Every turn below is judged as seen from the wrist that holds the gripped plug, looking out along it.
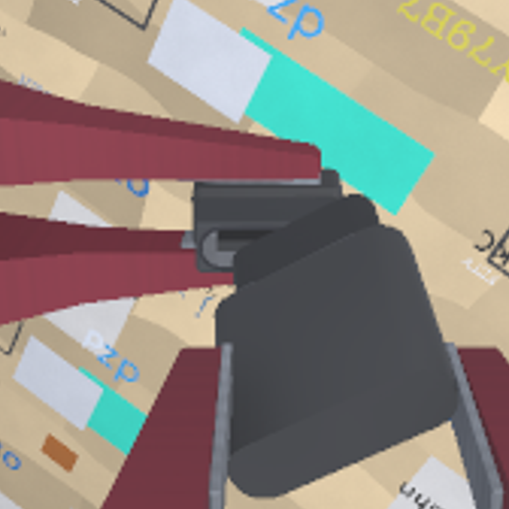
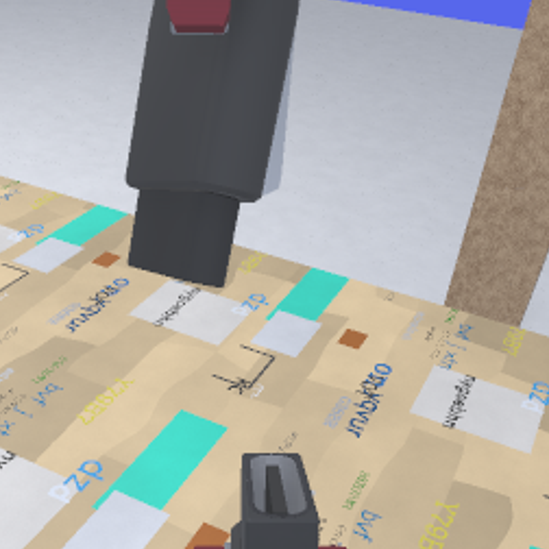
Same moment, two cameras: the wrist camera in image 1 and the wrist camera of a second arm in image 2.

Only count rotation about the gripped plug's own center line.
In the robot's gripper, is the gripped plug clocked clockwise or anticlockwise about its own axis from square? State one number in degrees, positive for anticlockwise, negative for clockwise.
29
